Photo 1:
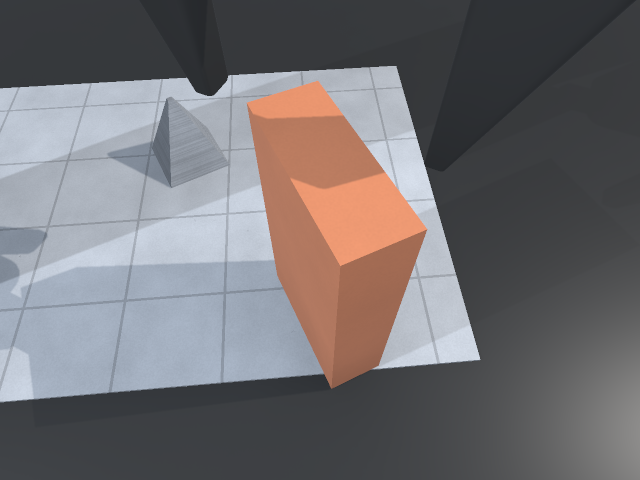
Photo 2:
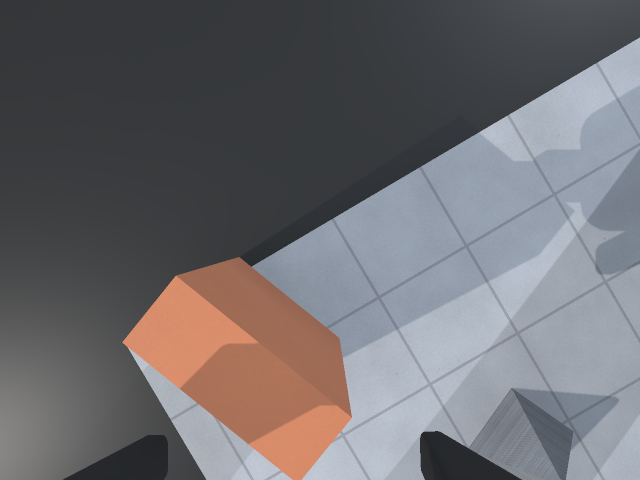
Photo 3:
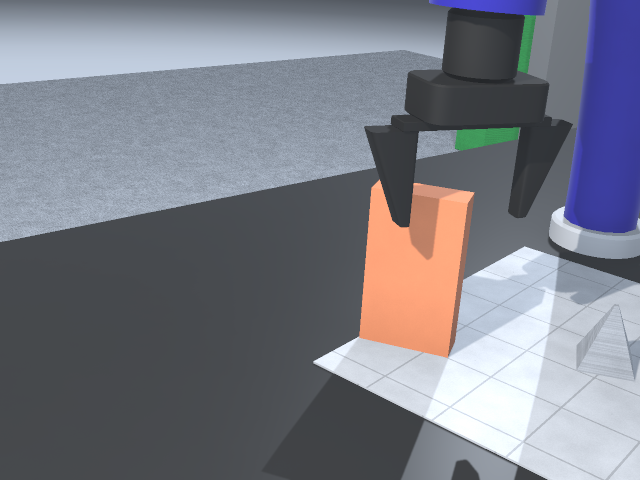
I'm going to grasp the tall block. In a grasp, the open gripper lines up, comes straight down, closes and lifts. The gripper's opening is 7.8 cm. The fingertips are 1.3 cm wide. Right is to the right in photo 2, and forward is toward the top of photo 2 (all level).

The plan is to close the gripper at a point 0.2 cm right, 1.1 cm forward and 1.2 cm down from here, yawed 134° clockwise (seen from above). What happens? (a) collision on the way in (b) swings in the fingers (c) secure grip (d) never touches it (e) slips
c
